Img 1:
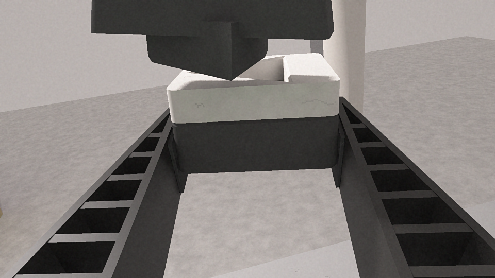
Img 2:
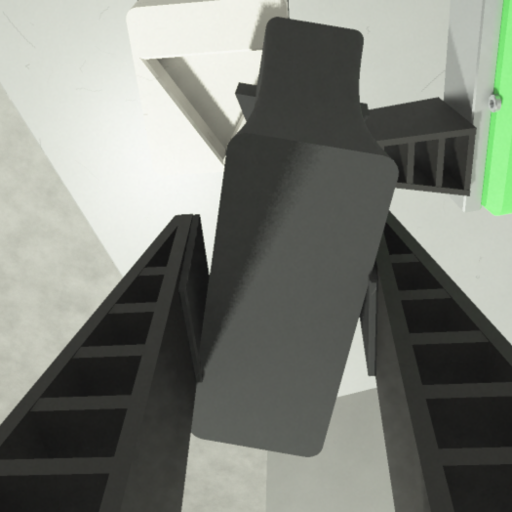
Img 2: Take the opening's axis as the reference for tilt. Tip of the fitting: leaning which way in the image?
Right
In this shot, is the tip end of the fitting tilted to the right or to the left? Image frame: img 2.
It's tilted to the right.
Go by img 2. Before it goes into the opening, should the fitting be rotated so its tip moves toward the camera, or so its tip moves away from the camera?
It should be rotated so its tip moves toward the camera.
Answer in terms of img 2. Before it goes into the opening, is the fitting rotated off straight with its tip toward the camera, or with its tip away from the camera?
It's rotated with its tip away from the camera.
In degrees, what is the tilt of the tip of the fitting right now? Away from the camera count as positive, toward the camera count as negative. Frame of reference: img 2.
+3°
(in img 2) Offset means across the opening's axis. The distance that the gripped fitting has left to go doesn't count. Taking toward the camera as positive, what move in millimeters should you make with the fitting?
4 mm
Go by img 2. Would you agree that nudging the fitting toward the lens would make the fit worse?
No
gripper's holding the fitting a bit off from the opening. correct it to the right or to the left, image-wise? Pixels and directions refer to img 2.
to the left
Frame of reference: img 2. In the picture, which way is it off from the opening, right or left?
right
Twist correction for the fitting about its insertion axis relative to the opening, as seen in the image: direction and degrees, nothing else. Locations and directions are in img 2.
counterclockwise 13°
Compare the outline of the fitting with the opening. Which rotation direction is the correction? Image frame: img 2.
Counterclockwise
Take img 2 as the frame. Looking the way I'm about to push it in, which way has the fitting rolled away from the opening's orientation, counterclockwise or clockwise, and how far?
Clockwise, 13°.
